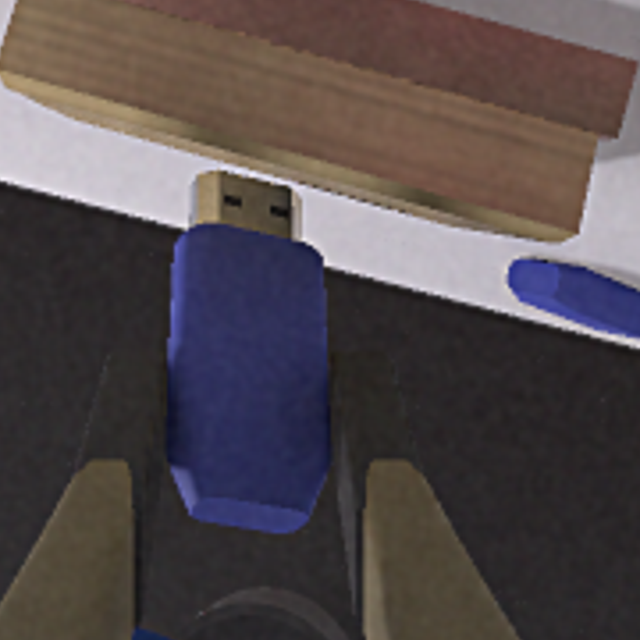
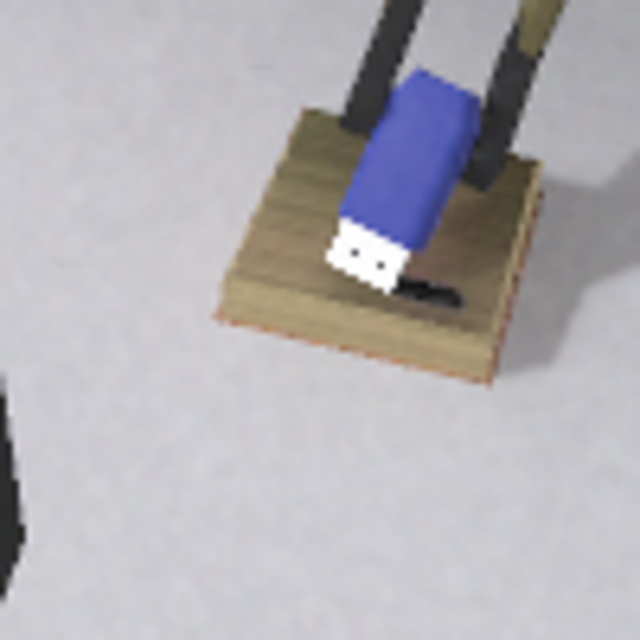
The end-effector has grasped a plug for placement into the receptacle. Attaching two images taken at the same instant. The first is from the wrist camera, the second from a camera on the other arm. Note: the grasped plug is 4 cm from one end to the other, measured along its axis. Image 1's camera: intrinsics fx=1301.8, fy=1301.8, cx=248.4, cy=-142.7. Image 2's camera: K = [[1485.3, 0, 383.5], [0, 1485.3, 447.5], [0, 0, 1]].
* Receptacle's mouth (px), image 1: [351, 197]
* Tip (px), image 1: [248, 186]
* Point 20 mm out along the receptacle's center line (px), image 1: [310, 363]
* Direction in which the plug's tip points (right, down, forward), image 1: [0.00, -0.66, 0.75]
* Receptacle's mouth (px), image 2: [426, 292]
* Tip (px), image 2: [361, 277]
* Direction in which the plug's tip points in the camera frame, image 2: [-0.41, 0.88, 0.26]
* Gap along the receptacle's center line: 2.1 mm
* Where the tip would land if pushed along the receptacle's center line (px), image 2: [360, 285]
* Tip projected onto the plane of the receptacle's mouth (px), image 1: [253, 170]
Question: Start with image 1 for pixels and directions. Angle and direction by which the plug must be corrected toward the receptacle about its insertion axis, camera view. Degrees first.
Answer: 16.1° counterclockwise
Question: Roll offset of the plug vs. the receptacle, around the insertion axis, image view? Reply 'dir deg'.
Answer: cw 16.1
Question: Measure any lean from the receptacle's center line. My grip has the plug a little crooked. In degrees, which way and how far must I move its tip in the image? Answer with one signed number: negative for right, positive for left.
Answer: -13.9°
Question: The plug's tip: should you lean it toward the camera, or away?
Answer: toward
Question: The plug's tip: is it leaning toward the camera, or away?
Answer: away
